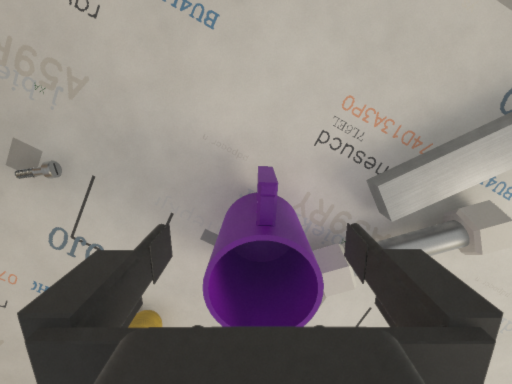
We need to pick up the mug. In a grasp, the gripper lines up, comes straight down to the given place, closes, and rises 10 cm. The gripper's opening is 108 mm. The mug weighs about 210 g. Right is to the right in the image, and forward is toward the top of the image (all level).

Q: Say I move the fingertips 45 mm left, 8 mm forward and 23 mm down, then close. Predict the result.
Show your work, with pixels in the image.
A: Open fingertips: (117, 215) and (270, 214)
Their height above the table: 60 mm
Way in: a finger hits the mug at (274, 235).
Answer: A finger hits the mug on the way in.

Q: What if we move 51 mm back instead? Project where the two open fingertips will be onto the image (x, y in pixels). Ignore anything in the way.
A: (177, 309) and (338, 309)

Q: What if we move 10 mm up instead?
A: (165, 247) and (350, 246)
